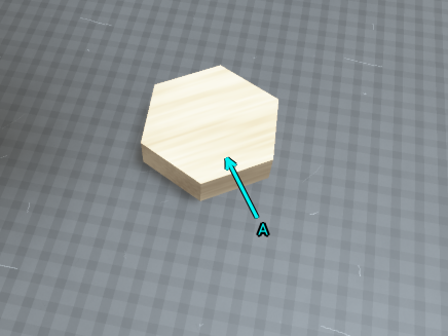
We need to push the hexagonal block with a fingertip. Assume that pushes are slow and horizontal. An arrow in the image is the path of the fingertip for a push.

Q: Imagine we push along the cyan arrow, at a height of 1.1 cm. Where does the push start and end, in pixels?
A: From (256, 216) to (227, 159)

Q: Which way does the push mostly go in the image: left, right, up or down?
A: up

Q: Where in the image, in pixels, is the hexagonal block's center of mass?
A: (210, 130)

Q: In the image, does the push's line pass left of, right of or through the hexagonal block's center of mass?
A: Through it

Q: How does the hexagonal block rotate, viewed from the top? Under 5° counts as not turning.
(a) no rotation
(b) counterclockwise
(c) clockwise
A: a
